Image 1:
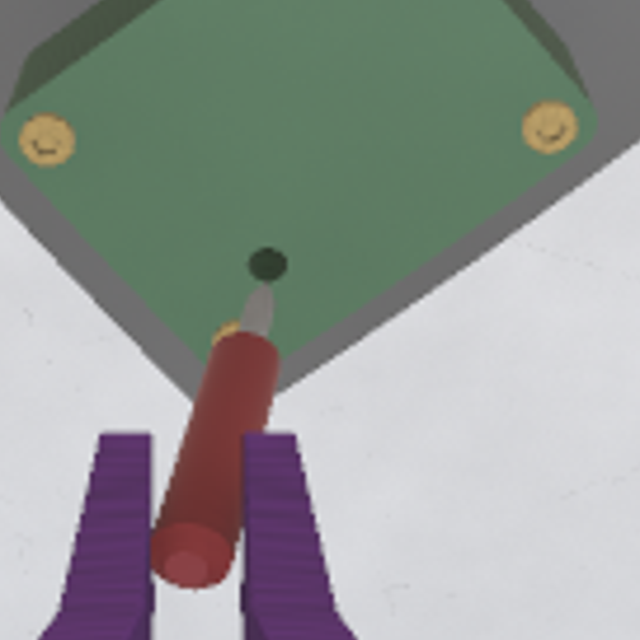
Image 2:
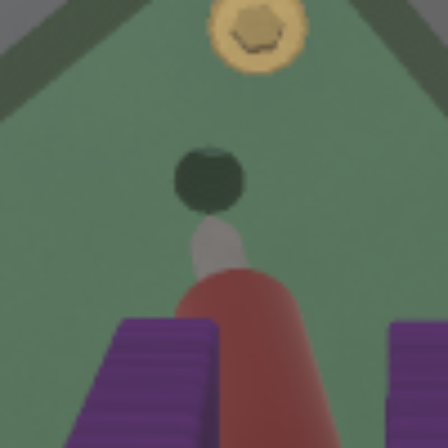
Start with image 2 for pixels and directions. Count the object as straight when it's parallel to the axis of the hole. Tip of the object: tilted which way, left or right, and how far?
6° to the left
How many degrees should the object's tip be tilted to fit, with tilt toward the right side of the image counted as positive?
6°
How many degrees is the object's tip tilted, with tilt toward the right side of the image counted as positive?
-6°
